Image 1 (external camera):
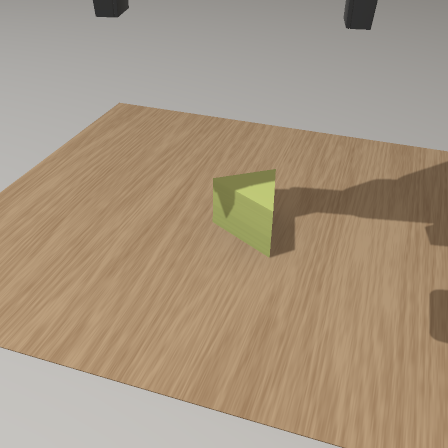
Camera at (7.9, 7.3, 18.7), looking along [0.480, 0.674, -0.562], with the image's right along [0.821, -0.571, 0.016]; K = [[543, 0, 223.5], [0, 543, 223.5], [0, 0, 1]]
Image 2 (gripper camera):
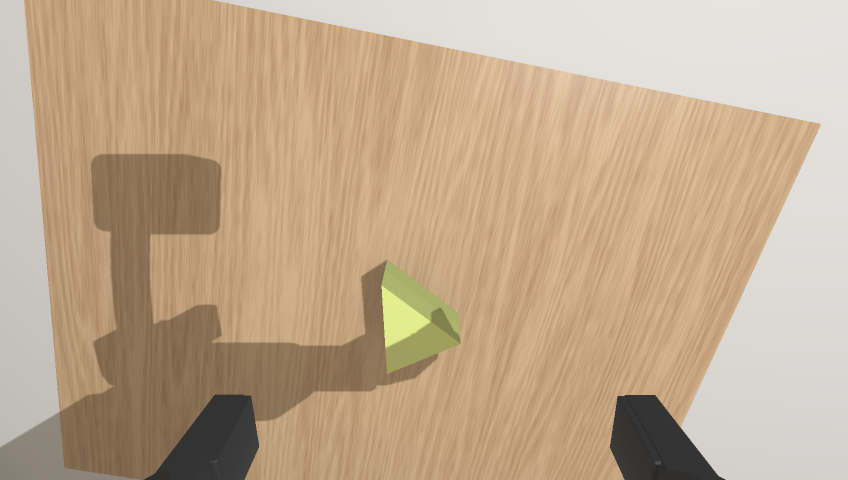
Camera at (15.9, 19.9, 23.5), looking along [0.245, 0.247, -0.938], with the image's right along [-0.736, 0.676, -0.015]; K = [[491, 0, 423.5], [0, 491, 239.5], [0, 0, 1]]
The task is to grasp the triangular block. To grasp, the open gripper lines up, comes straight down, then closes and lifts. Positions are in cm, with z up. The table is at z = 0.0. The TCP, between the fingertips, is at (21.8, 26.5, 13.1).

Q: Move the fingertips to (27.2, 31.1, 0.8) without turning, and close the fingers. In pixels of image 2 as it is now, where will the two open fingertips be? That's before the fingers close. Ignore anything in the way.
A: (330, 369) and (501, 369)

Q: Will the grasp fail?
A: Yes.
